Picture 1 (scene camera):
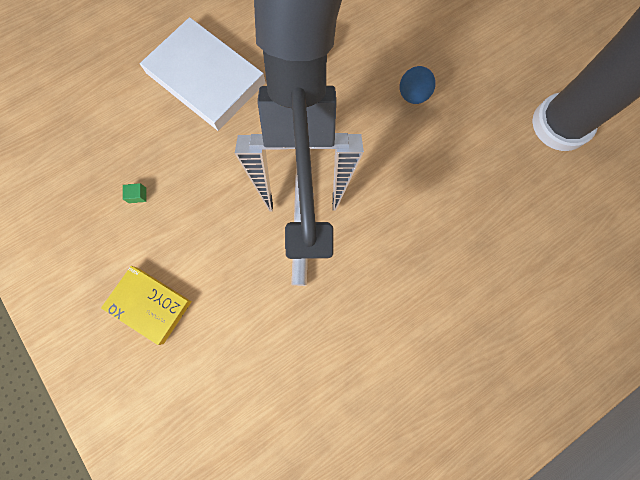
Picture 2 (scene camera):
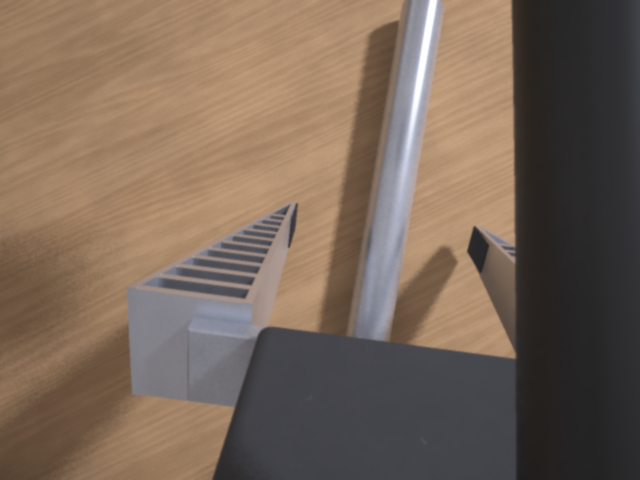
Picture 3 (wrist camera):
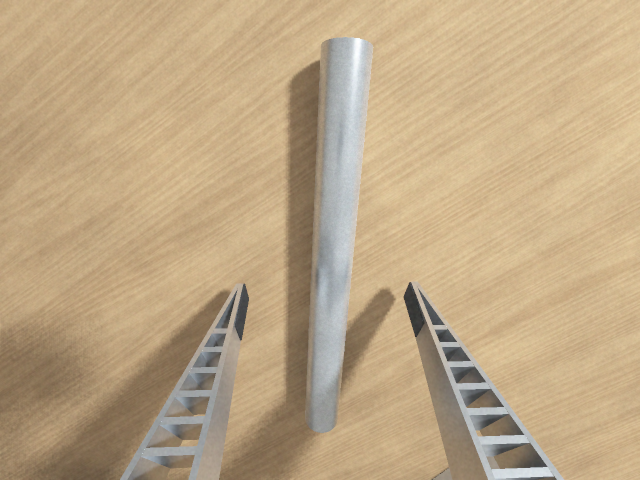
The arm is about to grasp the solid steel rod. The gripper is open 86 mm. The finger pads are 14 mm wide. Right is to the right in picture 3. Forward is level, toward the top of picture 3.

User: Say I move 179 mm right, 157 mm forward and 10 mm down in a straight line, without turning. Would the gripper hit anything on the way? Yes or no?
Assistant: Yes
